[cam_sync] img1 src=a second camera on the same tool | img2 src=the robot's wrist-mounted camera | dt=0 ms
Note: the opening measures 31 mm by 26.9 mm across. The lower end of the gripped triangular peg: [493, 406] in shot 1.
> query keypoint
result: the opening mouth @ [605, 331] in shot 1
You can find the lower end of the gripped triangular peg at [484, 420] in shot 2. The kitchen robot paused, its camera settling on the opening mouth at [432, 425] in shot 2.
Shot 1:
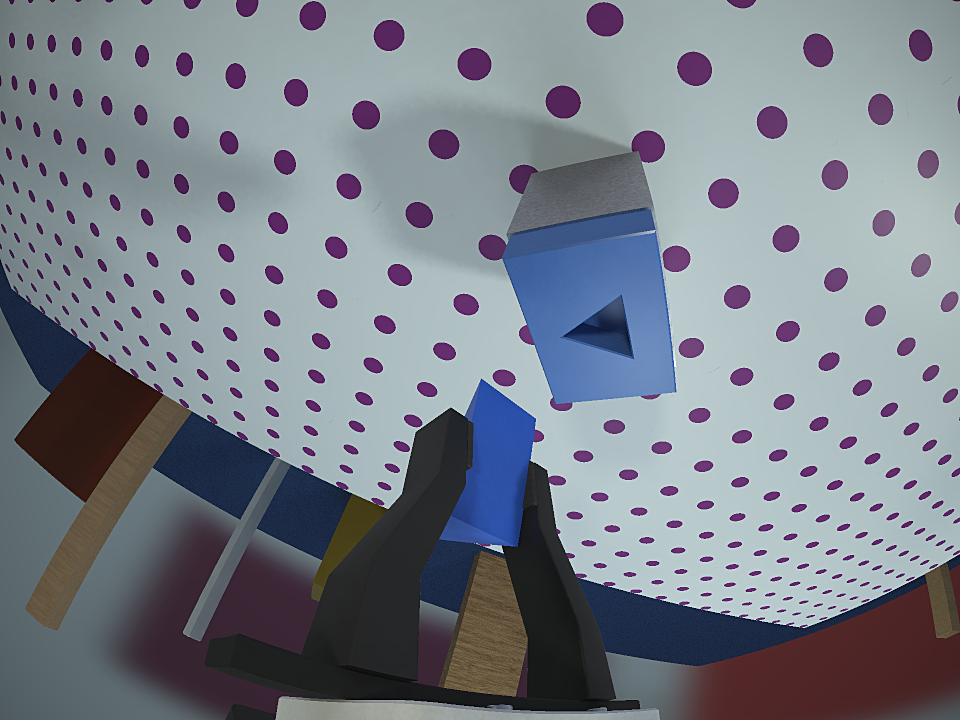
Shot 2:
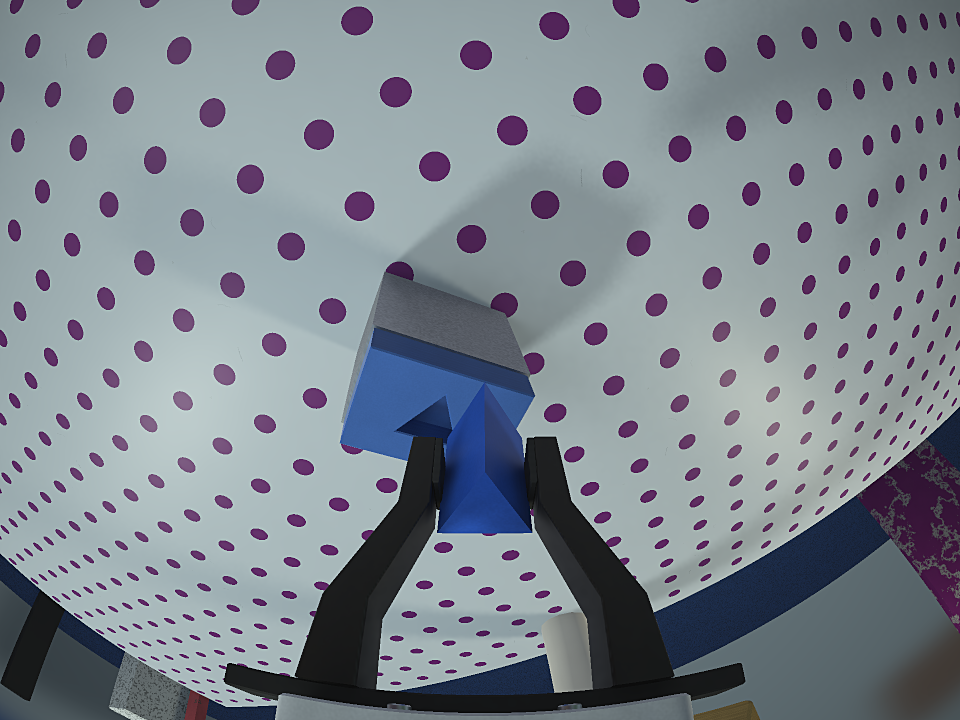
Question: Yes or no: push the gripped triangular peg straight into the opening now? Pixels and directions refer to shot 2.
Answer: No. Tilt the gripped triangular peg's rear end 7° right and 4° away from the camera, pivoting on its tip. Turn it 23° clockwise, as seen from its rear end. Move the gripped triangular peg 21.8 mm left and 31.1 mm away from the camera. Then slide it straight in.

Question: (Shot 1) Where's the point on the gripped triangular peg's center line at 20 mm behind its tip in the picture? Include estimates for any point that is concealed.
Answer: [483, 456]

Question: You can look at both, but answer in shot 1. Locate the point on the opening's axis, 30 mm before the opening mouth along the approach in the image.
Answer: [603, 384]

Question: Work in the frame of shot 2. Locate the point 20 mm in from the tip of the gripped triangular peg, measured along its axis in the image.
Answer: [484, 454]

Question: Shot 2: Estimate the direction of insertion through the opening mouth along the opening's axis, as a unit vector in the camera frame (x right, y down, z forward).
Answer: [-0.12, -0.49, 0.86]

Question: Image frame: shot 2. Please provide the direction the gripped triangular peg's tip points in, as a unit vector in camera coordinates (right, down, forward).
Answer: [0.01, -0.44, 0.90]

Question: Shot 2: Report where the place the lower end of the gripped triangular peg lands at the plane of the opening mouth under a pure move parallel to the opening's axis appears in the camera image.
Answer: [472, 364]

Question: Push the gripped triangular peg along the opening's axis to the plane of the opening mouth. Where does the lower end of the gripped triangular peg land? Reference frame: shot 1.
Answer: [514, 333]

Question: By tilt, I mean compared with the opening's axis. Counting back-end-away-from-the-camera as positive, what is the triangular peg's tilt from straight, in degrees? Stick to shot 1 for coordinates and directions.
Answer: 7 degrees

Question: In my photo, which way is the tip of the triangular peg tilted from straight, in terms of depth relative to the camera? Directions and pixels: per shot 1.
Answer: Toward the camera
